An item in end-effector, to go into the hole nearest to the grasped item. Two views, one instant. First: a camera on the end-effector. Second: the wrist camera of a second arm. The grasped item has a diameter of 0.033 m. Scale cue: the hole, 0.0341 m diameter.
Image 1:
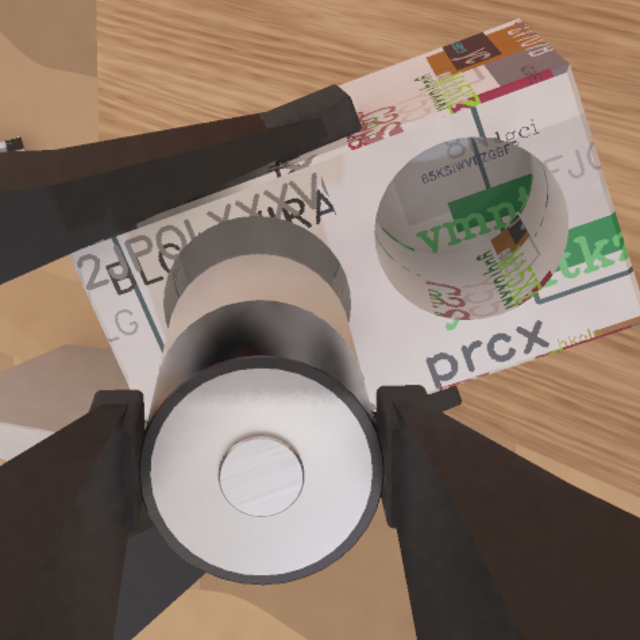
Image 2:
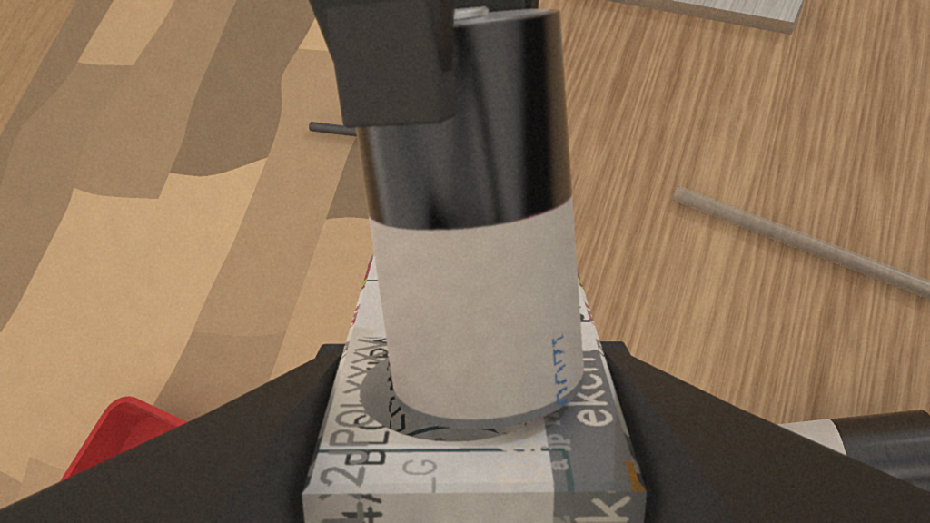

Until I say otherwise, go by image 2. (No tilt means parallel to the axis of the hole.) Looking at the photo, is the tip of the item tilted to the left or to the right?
To the right.
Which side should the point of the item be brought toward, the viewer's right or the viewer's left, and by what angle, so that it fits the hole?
The viewer's left, 5°
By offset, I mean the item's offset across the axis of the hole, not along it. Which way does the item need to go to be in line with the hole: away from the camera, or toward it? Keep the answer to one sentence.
It needs to go away from the camera.
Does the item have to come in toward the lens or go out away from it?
out
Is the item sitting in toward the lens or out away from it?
in
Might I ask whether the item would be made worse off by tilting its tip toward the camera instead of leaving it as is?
Yes
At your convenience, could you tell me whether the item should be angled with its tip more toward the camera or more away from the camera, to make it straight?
Away
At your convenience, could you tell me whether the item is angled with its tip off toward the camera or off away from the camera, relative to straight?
Toward
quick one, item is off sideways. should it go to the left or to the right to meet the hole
to the left
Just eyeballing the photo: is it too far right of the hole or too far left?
It's too far right.
